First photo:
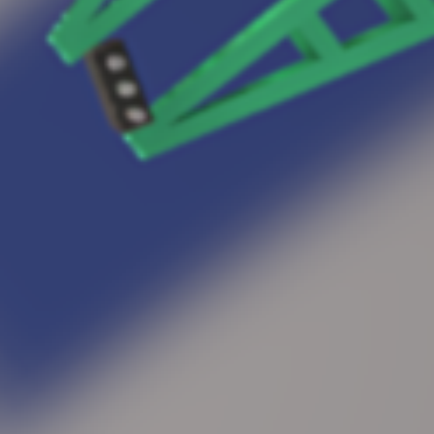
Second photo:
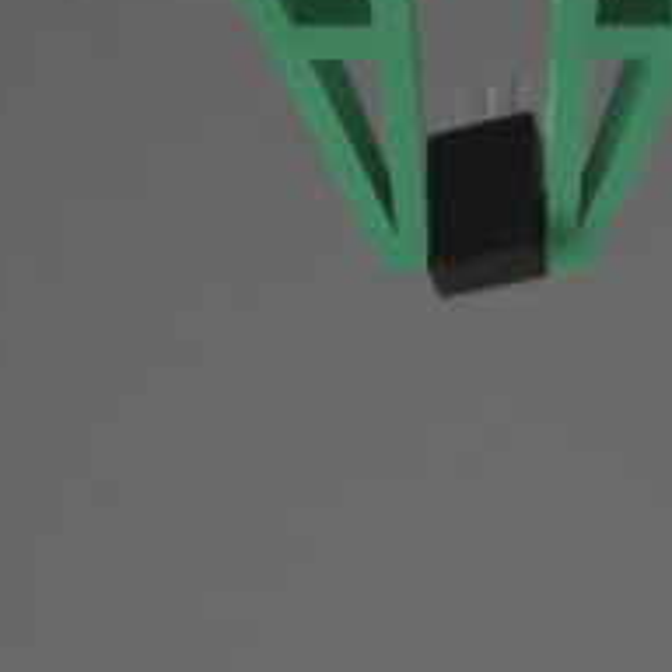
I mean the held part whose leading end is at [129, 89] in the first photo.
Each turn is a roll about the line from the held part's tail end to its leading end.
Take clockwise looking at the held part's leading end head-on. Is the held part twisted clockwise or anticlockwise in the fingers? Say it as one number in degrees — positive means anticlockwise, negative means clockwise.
-16
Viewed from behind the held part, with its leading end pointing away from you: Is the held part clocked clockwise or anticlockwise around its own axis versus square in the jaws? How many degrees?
16 degrees anticlockwise
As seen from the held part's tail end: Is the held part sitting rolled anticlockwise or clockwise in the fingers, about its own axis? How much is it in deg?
16 degrees anticlockwise
